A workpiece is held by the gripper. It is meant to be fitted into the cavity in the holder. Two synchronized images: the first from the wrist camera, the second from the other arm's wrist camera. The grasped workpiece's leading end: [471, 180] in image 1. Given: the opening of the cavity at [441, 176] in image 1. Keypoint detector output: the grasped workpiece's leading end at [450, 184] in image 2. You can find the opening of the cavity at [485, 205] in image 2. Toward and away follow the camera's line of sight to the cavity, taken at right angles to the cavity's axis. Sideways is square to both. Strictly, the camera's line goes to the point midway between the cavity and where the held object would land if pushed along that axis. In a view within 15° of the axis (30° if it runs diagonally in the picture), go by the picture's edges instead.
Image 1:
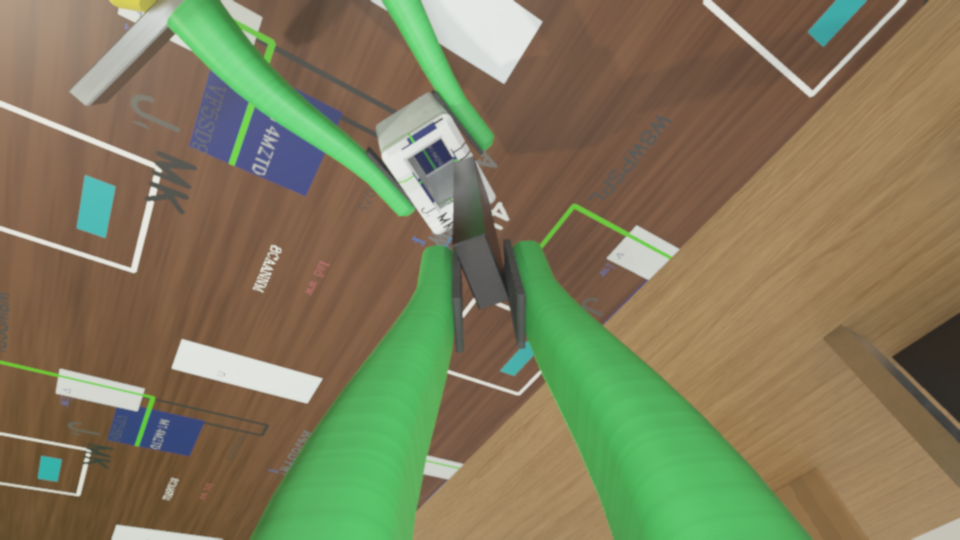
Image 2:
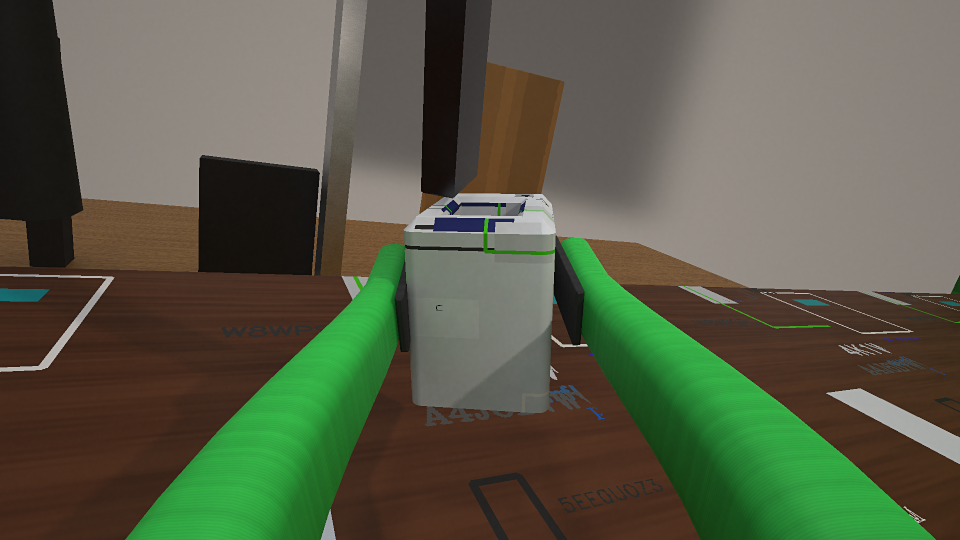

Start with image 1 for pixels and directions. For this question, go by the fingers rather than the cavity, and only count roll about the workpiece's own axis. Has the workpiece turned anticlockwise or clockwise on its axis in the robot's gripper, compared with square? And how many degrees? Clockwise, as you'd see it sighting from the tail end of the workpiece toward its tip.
18 degrees anticlockwise

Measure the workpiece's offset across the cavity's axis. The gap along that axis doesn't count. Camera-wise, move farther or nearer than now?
Nearer

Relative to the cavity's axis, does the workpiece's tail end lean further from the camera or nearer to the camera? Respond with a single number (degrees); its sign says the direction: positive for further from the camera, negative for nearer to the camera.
-12

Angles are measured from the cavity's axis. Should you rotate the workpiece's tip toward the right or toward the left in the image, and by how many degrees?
Toward the left, 7°

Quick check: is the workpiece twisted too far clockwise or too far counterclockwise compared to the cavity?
clockwise

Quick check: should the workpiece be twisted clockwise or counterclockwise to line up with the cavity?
counterclockwise
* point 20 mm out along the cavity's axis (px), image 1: [453, 200]
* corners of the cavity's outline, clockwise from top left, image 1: [407, 160], [442, 138], [473, 191], [440, 210]
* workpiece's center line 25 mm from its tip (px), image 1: [474, 202]
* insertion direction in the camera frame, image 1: [-0.24, -0.52, 0.82]
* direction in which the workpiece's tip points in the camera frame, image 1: [-0.04, -0.42, 0.91]
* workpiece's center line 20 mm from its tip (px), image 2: [456, 81]
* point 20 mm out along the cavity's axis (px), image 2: [485, 95]
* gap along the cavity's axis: 3 mm
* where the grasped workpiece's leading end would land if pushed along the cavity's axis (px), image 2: [450, 200]
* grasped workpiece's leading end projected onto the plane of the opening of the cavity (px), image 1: [469, 177]
